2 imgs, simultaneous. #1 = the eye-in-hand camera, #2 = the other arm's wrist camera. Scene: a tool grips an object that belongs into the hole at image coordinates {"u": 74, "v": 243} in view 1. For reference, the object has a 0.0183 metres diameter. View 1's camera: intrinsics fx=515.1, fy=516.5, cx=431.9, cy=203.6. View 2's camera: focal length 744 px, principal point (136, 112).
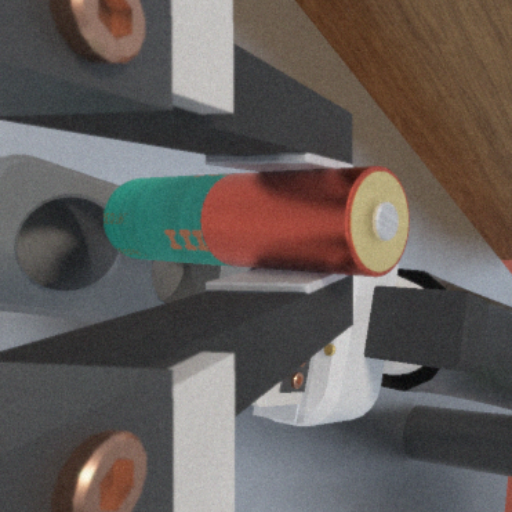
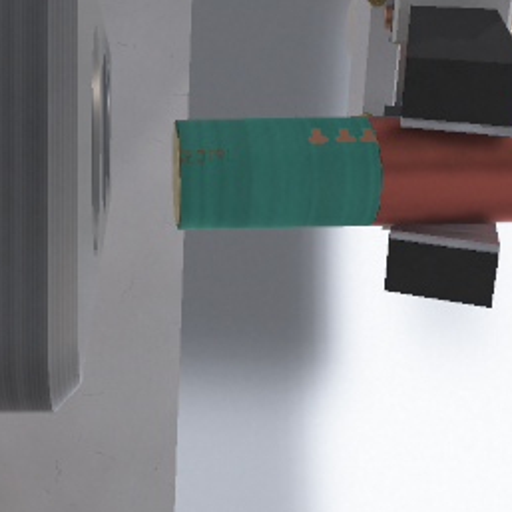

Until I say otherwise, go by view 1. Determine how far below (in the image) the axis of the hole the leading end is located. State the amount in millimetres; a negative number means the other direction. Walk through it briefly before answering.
Leading end at (144, 218), hole at (74, 243)
Gap along the axis ≈ 11.2 mm
Pushed straight in, it lands at (115, 218)
Its miss has a component of 25.0 px toward the top of the picture
Scale that way ≈ 4.39 px/mm
Offset = 25.0 / 4.39 = 5.7 mm
So: -5.7
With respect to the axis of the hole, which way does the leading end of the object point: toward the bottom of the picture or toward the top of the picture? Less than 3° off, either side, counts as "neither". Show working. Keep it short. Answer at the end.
Leading end at (144, 218)
50 mm back along its center line: (312, 220)
If it were straight, that would be at (312, 215)
The difference has a component of 5.2 px toward the bottom of the picture
At about 5.6 px/mm, that's 5.2 / 5.6 = 0.9 mm
Its rear end leans asin(0.9 / 50) = 1° that way, so its leading end points toward the top of the picture
So: neither
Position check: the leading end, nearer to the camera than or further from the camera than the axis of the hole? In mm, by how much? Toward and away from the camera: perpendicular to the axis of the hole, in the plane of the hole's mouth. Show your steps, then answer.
View 1: leading end at (144, 218), hole at (74, 243)
View 2: leading end at (175, 174), hole at (108, 127)
Let g be the gap along the axis, d the offset away from view 1's camera, and s the offset downward in view 1
s ≈ -5.7 mm
In view 1 it looks 12.7 mm out along the axis: 0.44 g + 0.9 d + 0.04 s = 12.7
In view 2 it looks 11.1 mm out along the axis: 1.0 g - 0.02 d - 0.01 s = 11.1
Solving: g = 11.2 mm, d = 8.9 mm
So: further, 8.9 mm
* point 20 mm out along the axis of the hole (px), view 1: (127, 245)
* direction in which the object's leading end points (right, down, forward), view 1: [-0.87, 0.01, 0.49]
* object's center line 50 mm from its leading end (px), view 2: (471, 168)
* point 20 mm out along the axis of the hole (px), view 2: (221, 127)
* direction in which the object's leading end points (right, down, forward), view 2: [-1.00, 0.02, -0.01]
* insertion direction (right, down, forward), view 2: [-1.00, 0.00, -0.02]
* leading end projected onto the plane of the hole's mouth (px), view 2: (108, 174)
